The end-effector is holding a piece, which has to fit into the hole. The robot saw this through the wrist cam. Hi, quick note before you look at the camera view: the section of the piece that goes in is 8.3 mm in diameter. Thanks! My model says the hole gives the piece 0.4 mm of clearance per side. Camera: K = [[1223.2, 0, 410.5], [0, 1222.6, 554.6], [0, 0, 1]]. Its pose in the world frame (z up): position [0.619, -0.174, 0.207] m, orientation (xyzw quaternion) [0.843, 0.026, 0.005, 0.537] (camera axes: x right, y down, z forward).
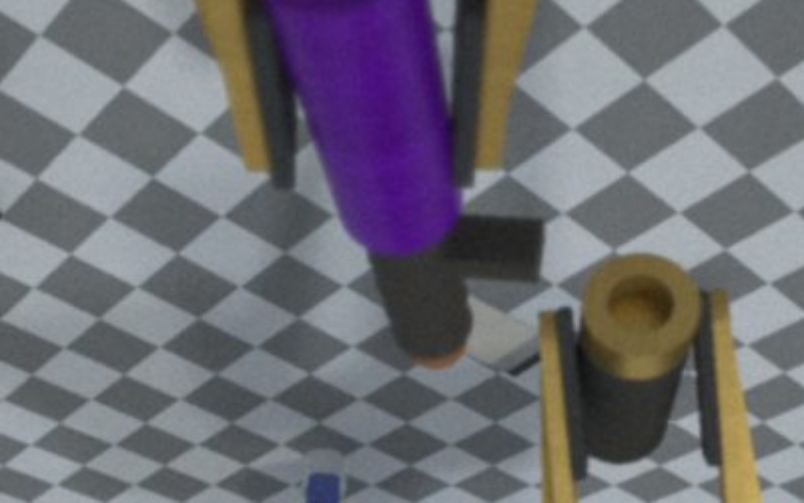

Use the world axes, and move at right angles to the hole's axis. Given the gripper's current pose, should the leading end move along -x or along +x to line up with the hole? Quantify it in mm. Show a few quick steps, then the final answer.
Move right ≈ 27.5 mm, along [0.99, 0.12, 0.06]
Move to the far side ≈ 7.7 mm, along [0.04, 0.13, -0.99]
x: 27.5 × 0.99 + 7.7 × 0.04 = 27.5 mm
Answer: +x, 27.5 mm
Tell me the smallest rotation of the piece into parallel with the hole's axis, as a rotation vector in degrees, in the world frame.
[0, 0, -4]
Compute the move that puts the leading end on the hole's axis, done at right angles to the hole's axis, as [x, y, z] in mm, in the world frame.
[27.6, 4.2, -6.1]
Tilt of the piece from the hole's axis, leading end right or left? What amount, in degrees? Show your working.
Leading end at (437, 343)
50 mm back along its center line: (375, 103)
If it were straight, that would be at (407, 100)
The difference has a component of 31.6 px left
At about 10.13 px/mm, that's 31.6 / 10.13 = 3.1 mm
Its tail end leans asin(3.1 / 50) = 4° that way, so its leading end points right
Answer: Right, 4 deg
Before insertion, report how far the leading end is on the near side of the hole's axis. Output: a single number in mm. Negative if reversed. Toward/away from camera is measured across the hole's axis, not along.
7.7
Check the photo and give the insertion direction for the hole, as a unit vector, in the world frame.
[0.13, -0.98, -0.12]
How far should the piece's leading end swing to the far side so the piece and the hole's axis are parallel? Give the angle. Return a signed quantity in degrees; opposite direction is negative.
0
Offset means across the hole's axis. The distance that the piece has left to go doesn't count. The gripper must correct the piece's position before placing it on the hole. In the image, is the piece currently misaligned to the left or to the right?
To the left
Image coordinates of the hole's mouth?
(640, 303)
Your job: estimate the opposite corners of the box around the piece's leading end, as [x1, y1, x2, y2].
[408, 317, 466, 369]
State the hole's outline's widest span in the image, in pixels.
67 px
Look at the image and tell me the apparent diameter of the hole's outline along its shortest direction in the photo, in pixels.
58 px
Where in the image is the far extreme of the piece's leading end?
(439, 317)
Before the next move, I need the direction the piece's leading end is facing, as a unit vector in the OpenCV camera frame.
[0.14, 0.31, 0.94]
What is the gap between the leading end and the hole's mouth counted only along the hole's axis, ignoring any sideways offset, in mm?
1.7 mm
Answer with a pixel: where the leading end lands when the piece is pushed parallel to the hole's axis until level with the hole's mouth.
(438, 349)
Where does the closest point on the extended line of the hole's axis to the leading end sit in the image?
(642, 297)
